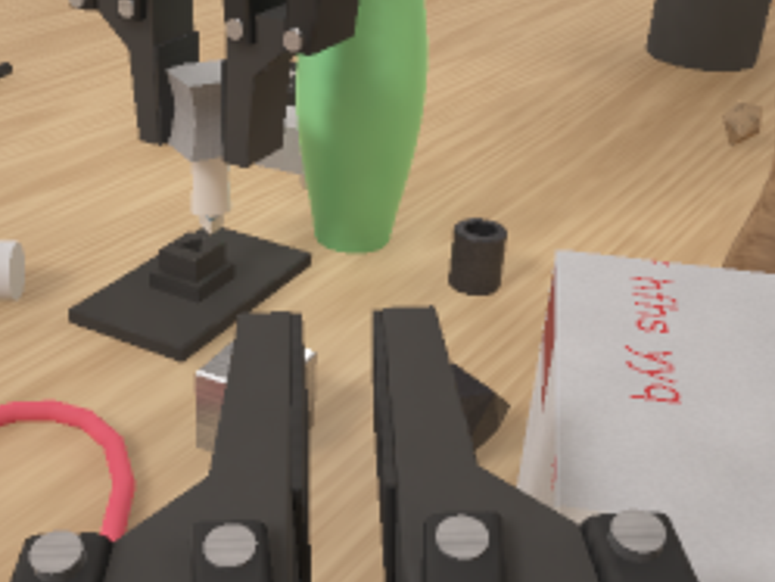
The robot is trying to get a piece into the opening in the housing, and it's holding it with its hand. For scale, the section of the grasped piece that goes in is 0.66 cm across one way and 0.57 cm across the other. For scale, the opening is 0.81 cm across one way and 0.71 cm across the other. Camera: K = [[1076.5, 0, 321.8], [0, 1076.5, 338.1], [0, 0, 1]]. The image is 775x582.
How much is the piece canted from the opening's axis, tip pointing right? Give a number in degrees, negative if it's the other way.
-0.1
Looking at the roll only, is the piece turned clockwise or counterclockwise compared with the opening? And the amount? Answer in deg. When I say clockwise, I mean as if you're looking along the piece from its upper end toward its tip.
Unclear from this view: probably between 36.0° clockwise and 22.0° counterclockwise. I'd look again from closer, or from another side.
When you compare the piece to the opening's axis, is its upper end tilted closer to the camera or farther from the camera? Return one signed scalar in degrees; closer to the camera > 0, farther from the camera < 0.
+0.2
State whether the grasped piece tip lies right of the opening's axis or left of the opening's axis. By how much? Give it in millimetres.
right, 5 mm
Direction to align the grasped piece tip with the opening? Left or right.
left
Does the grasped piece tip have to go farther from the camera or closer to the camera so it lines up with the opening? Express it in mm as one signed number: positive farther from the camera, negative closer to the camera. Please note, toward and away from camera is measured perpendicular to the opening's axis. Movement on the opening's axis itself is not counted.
-6
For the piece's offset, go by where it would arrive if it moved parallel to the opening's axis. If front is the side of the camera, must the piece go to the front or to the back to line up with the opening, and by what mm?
To the front, 6 mm.
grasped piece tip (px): [211, 228]
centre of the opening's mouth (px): [192, 244]
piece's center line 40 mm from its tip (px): [209, 79]
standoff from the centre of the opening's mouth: 2 mm
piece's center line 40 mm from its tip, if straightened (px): [209, 79]
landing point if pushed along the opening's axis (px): [211, 233]
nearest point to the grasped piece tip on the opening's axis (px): [191, 239]
